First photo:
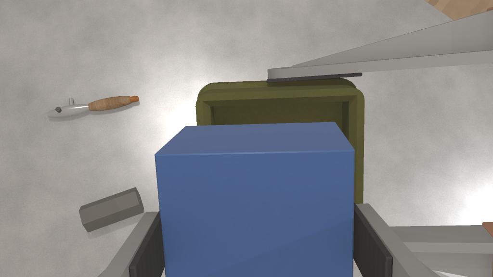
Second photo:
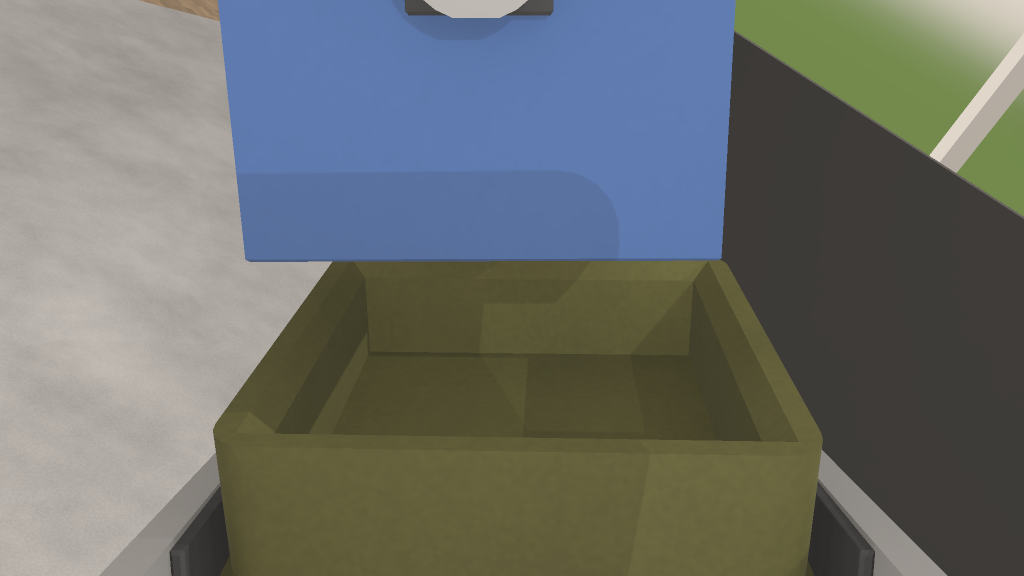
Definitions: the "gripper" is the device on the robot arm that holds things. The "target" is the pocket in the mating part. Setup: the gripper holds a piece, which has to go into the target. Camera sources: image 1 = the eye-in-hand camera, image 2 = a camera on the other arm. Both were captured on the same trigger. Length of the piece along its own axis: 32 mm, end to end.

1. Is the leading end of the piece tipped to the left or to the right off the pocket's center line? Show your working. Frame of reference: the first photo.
Leading end at [261, 194]
30 mm back along its center line: [256, 241]
If it were straight, that would be at [263, 240]
The difference has a component of 7.1 px to the left
At about 4.62 px/mm, that's 7.1 / 4.62 = 1.5 mm
Its tail end leans asin(1.5 / 30) = 3° that way, so its leading end points to the right
=> right
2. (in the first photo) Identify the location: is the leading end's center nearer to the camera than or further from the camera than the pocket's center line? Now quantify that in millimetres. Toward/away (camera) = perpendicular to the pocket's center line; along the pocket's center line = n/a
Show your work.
The first photo: leading end at [261, 194], pocket at [281, 172]
The second photo: leading end at [495, 210], pocket at [522, 328]
Let g be the gap along the axis, d the offset away from the first photo's camera, and s the offset to the right in the first photo
s ≈ -6.5 mm
In the first photo it looks 5.0 mm out along the axis: 0.29 g + 0.96 d + 0.08 s = 5.0
In the second photo it looks 12.6 mm out along the axis: 0.92 g - 0.02 d - 0.39 s = 12.6
Solving: g = 11.0 mm, d = 2.4 mm
=> further, 2.4 mm
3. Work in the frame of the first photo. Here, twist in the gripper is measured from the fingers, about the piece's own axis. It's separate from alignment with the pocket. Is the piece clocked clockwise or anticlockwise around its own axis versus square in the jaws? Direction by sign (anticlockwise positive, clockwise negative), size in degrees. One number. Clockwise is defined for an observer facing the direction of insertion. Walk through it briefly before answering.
Across its leading end, its midline runs from [190, 195] to [334, 193]
Square in the fingers, that would run from [190, 195] to [334, 193]
So it's rolled about 0°
=> 0
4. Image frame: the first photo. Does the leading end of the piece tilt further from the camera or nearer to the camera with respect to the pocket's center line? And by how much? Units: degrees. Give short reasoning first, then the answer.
If it were straight, the piece would be seen about 19° from end-on
It's seen about 20° from end-on
Its tail end leans 20 - 19 = 1° further from the camera, so its leading end points nearer to the camera
=> nearer, 1°
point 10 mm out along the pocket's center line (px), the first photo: [283, 182]
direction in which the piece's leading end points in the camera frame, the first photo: [0.07, -0.22, 0.97]
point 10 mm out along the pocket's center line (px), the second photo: [522, 236]
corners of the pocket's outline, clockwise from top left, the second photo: [364, 263], [694, 265], [767, 429], [266, 421]
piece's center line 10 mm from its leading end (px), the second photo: [493, 116]
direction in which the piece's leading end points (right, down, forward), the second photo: [0.02, 0.95, 0.30]
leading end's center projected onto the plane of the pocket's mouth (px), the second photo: [496, 306]
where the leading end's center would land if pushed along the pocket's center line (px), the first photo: [261, 182]
